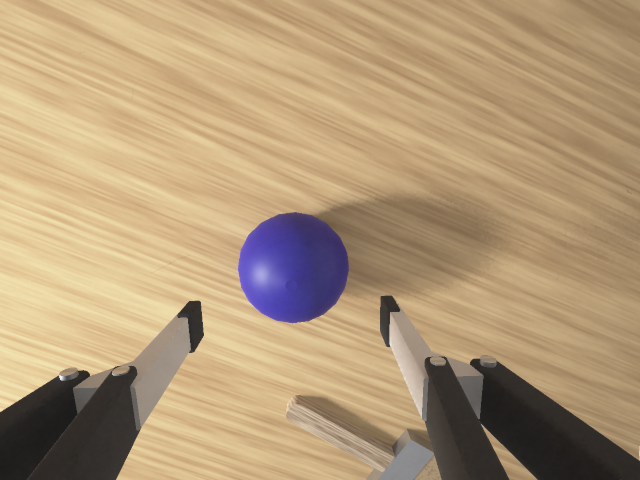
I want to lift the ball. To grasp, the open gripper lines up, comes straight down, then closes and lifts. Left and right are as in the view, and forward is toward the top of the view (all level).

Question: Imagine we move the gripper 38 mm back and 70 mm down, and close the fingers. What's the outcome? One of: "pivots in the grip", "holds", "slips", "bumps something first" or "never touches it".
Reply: slips
